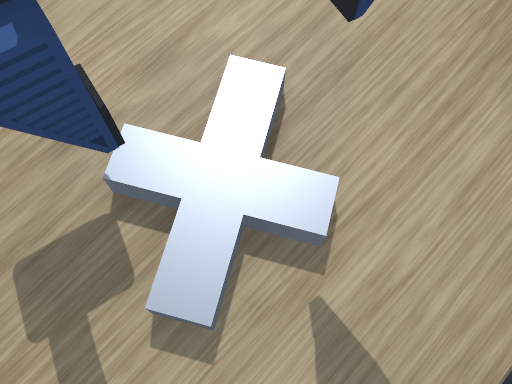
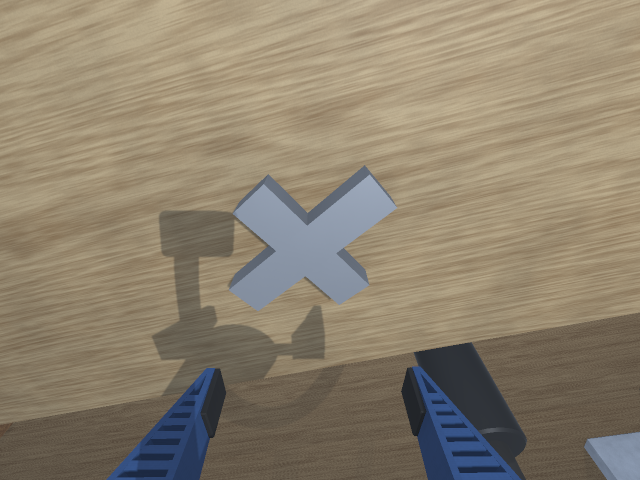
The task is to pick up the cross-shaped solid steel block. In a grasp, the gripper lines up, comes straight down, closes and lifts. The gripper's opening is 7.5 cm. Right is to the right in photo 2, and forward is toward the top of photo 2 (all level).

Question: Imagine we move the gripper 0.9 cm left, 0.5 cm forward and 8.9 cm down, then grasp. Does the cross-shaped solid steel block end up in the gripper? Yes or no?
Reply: No

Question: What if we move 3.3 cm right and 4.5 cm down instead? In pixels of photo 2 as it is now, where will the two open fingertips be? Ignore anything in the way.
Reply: [306, 303] and [441, 303]

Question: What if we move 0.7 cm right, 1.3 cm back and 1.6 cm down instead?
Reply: [251, 366] and [405, 365]

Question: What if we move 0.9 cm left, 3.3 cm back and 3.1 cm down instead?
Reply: [232, 366] and [365, 365]

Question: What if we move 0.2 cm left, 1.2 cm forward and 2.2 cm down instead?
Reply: [227, 320] and [390, 319]
